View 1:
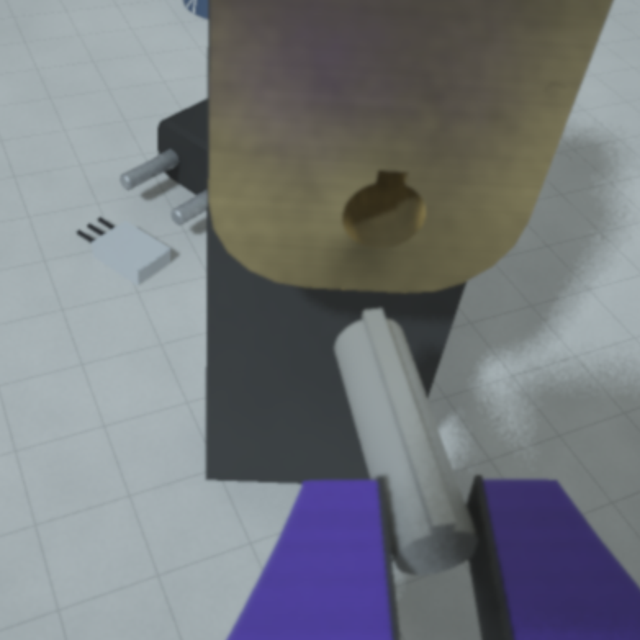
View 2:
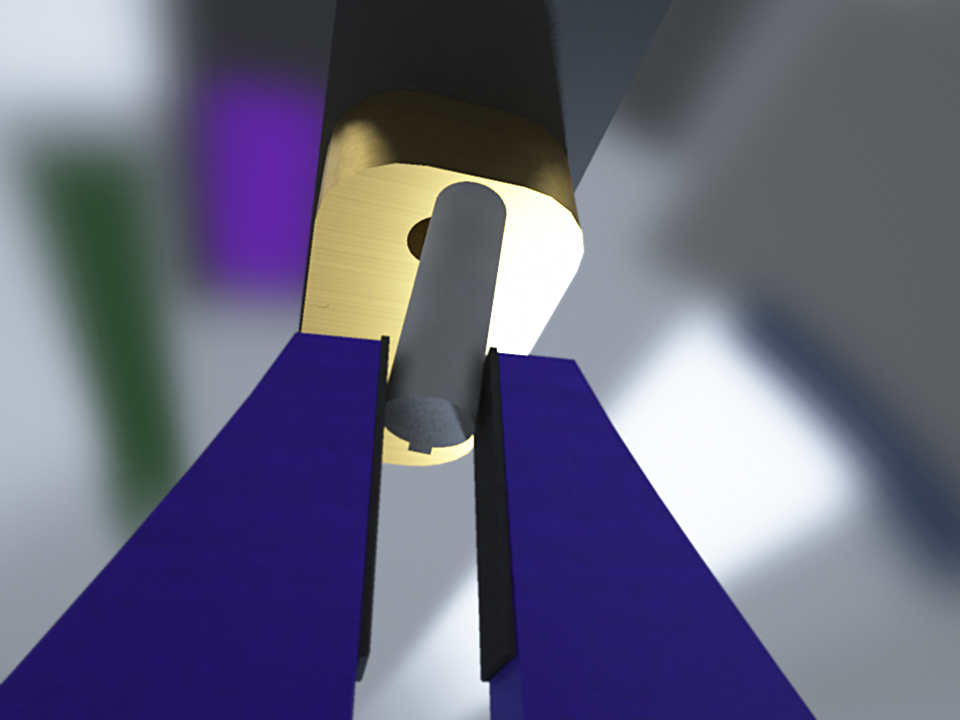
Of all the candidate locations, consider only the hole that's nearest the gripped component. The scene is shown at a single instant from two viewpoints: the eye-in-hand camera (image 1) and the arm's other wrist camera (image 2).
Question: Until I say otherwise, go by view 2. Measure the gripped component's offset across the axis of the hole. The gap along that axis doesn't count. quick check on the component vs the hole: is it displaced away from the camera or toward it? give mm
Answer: toward the camera, 12.1 mm
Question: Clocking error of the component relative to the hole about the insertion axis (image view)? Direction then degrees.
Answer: CCW 5 deg
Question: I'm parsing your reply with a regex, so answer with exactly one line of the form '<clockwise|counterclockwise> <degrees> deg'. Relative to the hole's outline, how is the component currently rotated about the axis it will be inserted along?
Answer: counterclockwise 5 deg
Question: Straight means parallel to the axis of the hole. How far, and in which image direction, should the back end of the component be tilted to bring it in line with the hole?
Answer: 9° to the right
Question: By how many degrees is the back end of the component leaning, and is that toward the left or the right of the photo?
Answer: 9°, toward the left.
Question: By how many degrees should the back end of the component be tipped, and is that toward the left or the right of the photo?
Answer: 9°, toward the right.
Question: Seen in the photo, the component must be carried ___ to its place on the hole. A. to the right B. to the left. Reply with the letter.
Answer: B
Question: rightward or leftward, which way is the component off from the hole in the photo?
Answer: rightward
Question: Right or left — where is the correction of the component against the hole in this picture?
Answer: Left
